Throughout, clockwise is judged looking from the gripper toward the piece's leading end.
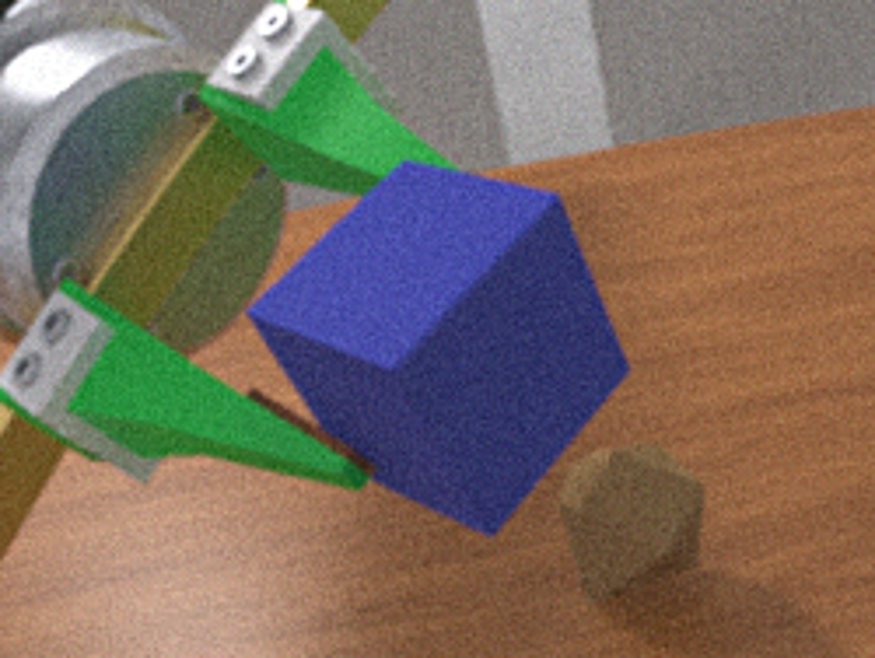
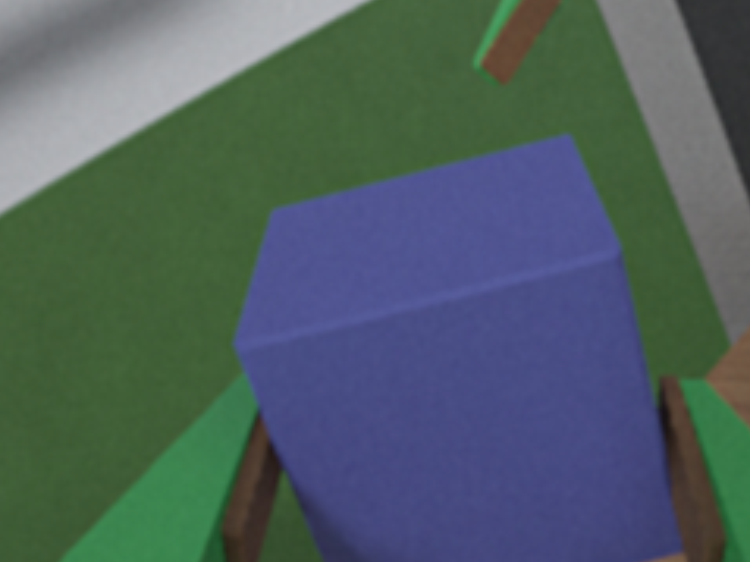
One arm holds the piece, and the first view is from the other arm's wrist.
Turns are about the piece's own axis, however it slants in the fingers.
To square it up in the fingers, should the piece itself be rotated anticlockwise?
No
